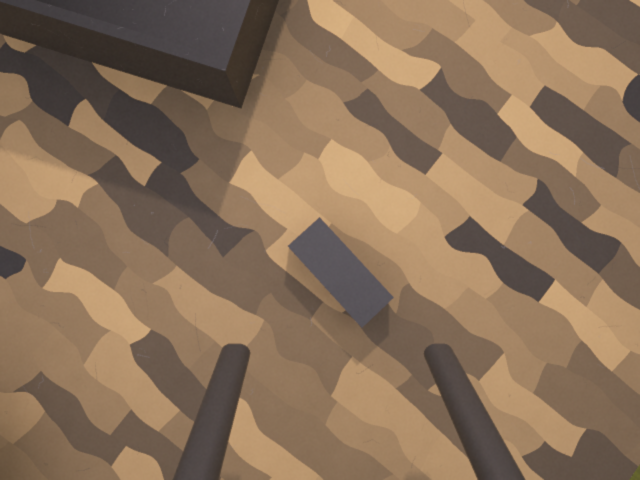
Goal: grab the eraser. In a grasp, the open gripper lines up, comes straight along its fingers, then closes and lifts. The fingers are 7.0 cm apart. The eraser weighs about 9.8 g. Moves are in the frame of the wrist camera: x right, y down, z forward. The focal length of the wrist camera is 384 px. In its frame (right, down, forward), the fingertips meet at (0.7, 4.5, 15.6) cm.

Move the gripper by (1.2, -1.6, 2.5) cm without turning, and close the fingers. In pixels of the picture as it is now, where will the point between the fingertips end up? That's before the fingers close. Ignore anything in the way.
(361, 302)

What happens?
It slips out as the fingers close.
